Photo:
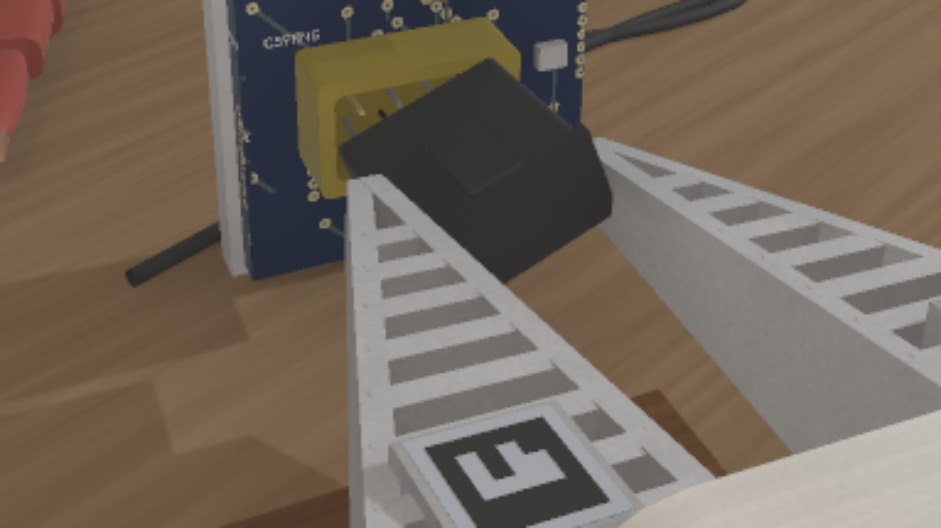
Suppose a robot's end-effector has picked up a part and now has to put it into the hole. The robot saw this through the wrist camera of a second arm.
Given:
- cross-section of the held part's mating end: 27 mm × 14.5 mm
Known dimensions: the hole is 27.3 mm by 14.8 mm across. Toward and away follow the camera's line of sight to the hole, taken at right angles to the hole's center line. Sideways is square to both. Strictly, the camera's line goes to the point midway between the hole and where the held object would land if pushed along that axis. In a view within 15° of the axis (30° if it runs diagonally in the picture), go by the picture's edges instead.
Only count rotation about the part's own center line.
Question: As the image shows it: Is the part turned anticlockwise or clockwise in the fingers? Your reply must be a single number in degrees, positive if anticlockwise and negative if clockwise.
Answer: 25
